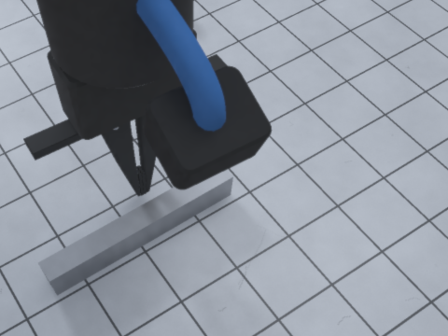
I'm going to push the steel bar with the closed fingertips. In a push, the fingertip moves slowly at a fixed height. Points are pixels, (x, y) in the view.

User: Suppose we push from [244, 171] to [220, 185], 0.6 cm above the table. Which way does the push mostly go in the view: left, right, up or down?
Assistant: left

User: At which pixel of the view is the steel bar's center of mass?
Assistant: [141, 226]

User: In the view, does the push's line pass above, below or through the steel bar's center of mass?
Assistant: Through it

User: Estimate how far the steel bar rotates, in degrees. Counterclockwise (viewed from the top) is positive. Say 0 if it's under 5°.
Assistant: 0
